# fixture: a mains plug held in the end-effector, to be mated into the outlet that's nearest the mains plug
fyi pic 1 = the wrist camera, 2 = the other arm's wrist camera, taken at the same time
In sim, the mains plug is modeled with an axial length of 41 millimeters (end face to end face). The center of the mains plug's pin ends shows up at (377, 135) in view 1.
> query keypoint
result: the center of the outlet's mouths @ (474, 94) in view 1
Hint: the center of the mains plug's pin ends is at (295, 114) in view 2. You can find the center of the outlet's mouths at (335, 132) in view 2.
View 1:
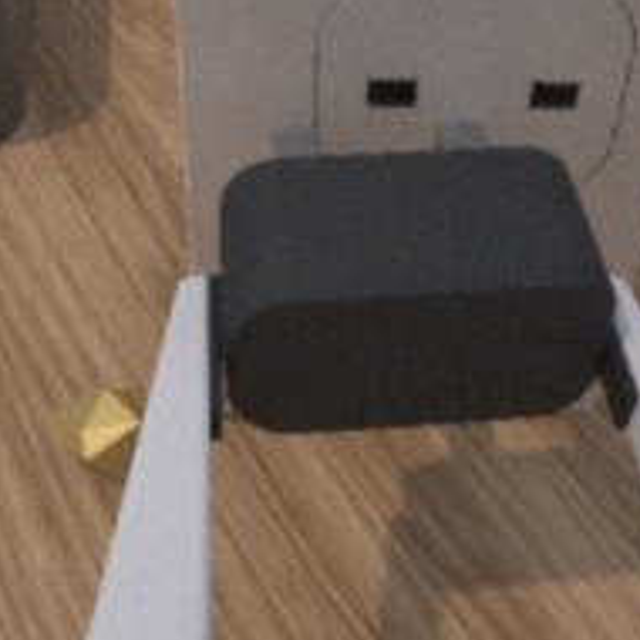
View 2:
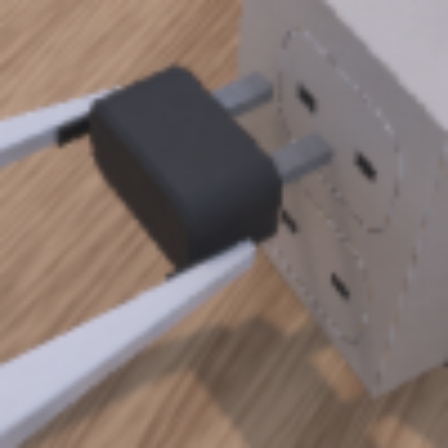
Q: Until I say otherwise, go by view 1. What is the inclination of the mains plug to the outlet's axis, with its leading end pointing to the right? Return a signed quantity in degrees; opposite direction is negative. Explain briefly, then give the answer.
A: Leading end at (377, 135)
30 mm back along its center line: (409, 293)
If it were straight, that would be at (395, 293)
The difference has a component of 13.5 px to the right
At about 8.83 px/mm, that's 13.5 / 8.83 = 1.5 mm
Its rear end leans asin(1.5 / 30) = 3° that way, so its leading end points to the left
=> -3
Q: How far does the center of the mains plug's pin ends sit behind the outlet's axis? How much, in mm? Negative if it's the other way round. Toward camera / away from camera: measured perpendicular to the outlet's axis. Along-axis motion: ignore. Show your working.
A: View 1: leading end at (377, 135), outlet at (474, 94)
View 2: leading end at (295, 114), outlet at (335, 132)
Let g be the gap along the axis, d the offset away from view 1's camera, and s the offset to the right in view 1
s ≈ -13.8 mm
In view 1 it looks 2.1 mm out along the axis: 0.58 g + 0.81 d + 0.07 s = 2.1
In view 2 it looks 6.5 mm out along the axis: 0.89 g + 0.3 d - 0.33 s = 6.5
Solving: g = 1.2 mm, d = 2.9 mm
=> +2.9
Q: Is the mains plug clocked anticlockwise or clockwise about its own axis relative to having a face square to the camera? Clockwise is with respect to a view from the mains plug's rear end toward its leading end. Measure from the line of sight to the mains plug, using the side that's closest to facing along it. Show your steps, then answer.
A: Across its leading end, its midline runs from (271, 140) to (480, 130)
Square to the camera, that would run from (274, 157) to (480, 114)
So it's rolled about 11° clockwise
=> clockwise
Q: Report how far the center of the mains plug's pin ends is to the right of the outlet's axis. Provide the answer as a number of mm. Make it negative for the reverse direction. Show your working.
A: Leading end at (377, 135), outlet at (474, 94)
Gap along the axis ≈ 1.1 mm
Pushed straight in, it lands at (376, 130)
Its miss has a component of 103.0 px to the left
Scale that way ≈ 7.47 px/mm
Offset = 103.0 / 7.47 = 13.8 mm
=> -13.8
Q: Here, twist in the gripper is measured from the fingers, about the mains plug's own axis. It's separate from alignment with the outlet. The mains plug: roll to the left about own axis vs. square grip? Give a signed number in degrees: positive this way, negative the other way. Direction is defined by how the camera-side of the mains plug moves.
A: +4
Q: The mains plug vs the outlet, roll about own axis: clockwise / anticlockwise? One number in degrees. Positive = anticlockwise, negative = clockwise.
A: +2
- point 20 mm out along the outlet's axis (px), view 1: (498, 190)
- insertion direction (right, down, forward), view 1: [0.05, -0.66, 0.75]
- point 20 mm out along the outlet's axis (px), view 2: (254, 167)
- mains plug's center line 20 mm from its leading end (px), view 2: (219, 151)
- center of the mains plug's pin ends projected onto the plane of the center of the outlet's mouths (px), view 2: (299, 112)
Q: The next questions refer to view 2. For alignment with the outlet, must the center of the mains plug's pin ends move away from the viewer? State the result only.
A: no
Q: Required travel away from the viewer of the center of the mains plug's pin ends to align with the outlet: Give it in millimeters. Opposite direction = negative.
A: -12.3
